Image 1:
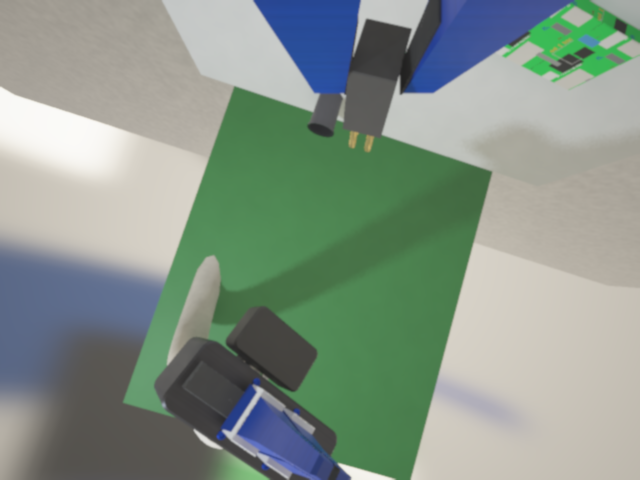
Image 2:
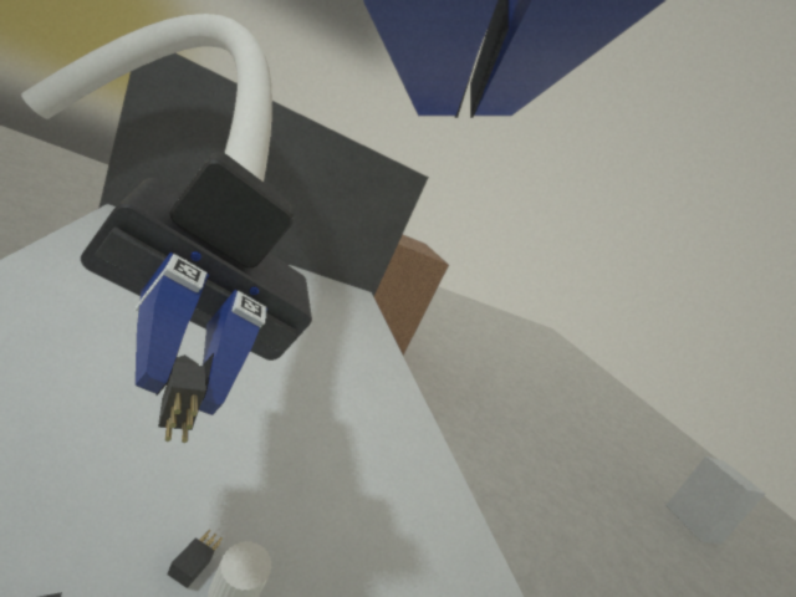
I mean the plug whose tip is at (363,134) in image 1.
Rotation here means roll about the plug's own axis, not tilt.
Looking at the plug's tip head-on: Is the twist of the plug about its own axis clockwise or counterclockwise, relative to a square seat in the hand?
counterclockwise
